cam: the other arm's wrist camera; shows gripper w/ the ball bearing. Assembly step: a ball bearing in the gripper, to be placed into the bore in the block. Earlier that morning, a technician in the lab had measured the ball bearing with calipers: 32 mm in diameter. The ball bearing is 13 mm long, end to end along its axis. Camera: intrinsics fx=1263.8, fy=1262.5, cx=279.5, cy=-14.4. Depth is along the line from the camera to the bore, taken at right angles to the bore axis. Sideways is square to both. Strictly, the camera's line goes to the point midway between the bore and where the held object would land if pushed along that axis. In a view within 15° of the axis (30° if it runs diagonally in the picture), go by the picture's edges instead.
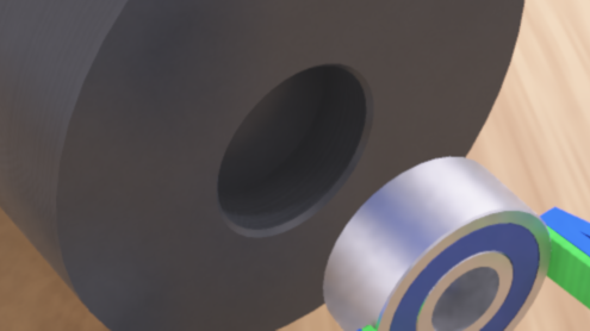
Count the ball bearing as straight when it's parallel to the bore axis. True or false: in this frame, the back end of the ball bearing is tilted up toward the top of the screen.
False
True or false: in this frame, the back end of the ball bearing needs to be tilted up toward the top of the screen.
True
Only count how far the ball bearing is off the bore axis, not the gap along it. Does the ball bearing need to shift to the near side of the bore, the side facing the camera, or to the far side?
far
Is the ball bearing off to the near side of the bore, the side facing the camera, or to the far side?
near
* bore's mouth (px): (298, 152)
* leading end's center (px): (413, 245)
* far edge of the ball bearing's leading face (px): (456, 283)
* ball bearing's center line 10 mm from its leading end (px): (454, 288)
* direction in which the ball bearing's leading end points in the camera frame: [-0.51, -0.46, 0.72]
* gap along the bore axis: 31.7 mm
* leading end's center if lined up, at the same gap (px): (427, 259)
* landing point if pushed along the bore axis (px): (282, 137)
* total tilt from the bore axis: 7°
